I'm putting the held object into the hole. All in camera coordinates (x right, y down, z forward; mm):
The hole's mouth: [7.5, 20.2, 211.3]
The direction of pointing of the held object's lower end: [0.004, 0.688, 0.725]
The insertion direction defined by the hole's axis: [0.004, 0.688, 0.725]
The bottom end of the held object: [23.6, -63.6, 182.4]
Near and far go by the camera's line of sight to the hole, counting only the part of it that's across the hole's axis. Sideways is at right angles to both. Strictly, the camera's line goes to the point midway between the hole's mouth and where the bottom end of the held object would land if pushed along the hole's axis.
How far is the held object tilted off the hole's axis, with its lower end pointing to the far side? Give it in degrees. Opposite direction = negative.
0
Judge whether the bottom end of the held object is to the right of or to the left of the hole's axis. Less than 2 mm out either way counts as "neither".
Right
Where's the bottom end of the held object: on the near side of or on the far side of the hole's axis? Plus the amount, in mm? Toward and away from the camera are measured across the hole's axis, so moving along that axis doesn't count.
Far side, 42.3 mm
